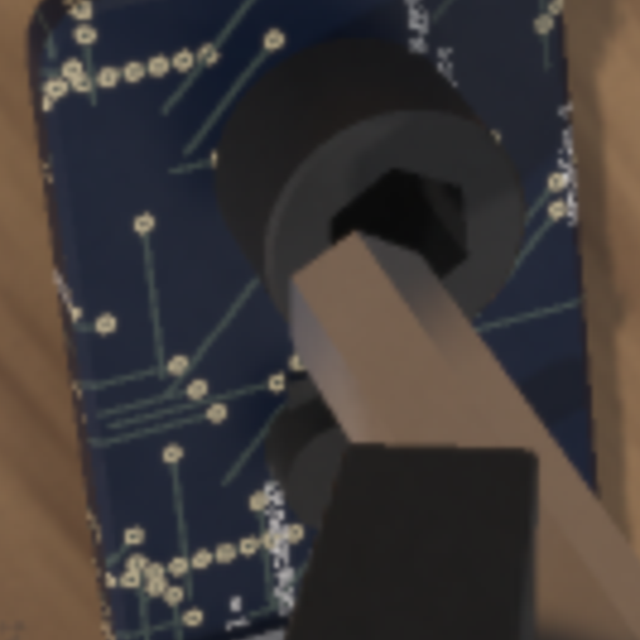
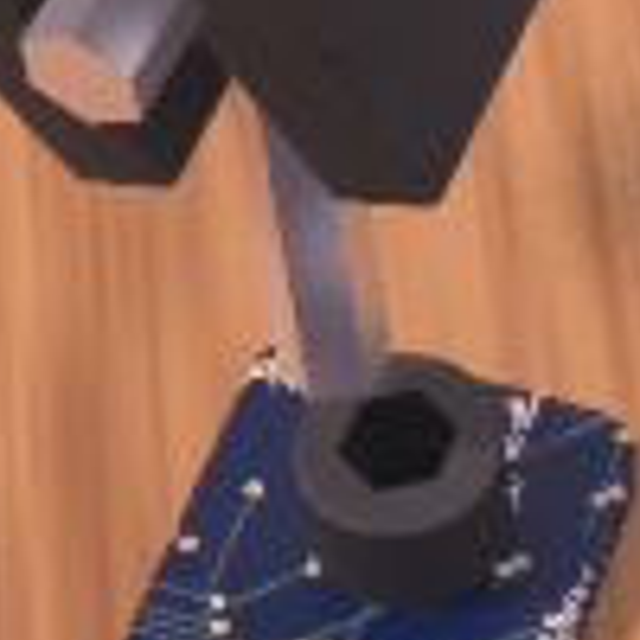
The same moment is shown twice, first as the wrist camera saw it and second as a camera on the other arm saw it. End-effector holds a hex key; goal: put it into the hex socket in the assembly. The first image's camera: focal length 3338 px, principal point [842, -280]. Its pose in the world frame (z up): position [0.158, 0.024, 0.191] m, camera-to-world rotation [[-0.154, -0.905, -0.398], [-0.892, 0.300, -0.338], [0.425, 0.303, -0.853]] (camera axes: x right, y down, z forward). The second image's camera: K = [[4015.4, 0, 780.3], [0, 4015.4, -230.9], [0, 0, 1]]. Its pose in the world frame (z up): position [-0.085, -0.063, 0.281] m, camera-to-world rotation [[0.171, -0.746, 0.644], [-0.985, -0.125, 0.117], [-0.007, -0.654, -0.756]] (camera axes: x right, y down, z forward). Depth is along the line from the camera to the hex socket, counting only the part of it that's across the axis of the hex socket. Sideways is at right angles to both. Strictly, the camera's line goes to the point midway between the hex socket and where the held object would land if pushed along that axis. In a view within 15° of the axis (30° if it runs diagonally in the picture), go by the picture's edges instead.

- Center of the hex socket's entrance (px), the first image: [399, 238]
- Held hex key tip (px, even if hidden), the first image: [353, 295]
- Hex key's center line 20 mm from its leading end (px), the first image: [477, 480]
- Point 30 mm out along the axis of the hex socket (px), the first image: [592, 508]
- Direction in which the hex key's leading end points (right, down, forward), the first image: [-0.42, -0.30, 0.85]
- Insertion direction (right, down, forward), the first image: [-0.42, -0.30, 0.85]
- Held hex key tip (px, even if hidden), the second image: [335, 358]
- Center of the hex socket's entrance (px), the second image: [398, 439]
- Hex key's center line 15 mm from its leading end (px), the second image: [315, 240]
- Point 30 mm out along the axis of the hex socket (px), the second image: [362, 203]
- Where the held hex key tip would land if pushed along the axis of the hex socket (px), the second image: [343, 409]
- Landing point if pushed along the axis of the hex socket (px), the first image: [316, 240]
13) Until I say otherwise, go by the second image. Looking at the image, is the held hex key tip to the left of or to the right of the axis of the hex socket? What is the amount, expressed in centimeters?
0.35 cm left
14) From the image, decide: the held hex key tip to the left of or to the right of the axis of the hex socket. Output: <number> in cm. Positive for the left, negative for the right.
0.35
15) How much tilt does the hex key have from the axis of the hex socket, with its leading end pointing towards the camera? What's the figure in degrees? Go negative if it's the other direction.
0.0
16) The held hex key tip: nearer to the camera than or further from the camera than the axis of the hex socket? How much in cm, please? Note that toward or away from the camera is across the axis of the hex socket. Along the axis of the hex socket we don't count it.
0.33 cm further
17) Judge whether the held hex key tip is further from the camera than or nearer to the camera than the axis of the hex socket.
Further
